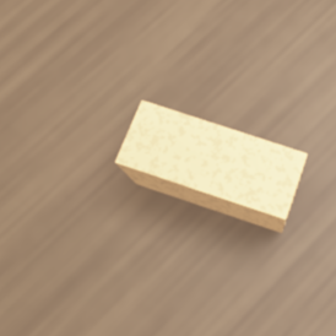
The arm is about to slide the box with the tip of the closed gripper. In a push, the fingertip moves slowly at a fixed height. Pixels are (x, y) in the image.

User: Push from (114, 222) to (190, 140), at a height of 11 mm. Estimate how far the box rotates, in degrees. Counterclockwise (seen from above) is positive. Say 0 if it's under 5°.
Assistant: -44
